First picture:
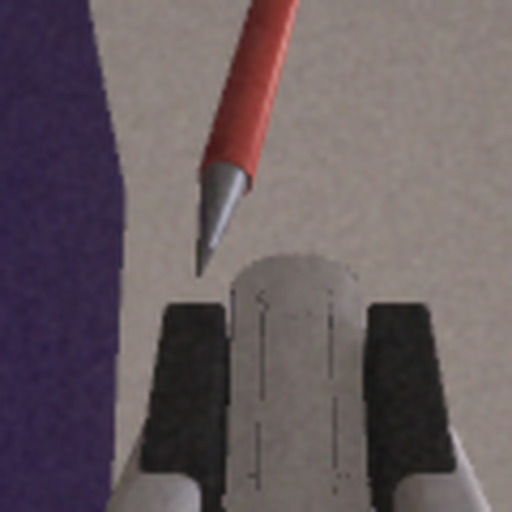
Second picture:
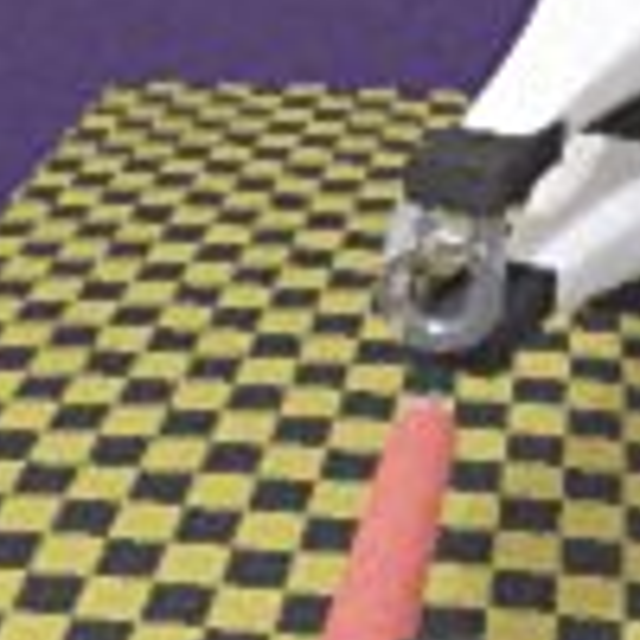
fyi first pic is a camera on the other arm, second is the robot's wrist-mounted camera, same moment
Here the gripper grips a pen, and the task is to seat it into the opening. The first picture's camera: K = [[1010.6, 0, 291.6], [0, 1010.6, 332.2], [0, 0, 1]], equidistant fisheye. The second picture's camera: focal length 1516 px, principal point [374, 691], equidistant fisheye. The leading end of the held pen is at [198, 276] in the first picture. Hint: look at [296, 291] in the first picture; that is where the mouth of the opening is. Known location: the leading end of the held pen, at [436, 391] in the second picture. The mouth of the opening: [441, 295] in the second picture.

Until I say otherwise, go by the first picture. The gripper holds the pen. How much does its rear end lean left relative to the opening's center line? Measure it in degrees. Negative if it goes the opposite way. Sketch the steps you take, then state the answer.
Leading end at [198, 276]
50 mm back along its center line: [262, 46]
If it were straight, that would be at [216, 36]
The difference has a component of 45.7 px right
At about 6.04 px/mm, that's 45.7 / 6.04 = 7.6 mm
Its rear end leans asin(7.6 / 50) = 9° that way, so its leading end points left
Final answer: -9
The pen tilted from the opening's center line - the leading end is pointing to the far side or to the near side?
near side
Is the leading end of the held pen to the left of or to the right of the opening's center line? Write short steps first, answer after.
Leading end at [198, 276], opening at [296, 291]
Gap along the axis ≈ 2.7 mm
Pushed straight in, it lands at [197, 292]
Its miss has a component of 99.0 px left
Scale that way ≈ 7.62 px/mm
Offset = 99.0 / 7.62 = 13.0 mm
Final answer: left
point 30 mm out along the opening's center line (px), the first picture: [295, 129]
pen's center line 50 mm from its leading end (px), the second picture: [397, 534]
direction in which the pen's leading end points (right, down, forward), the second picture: [0.12, -0.48, 0.87]
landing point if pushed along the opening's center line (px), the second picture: [437, 383]
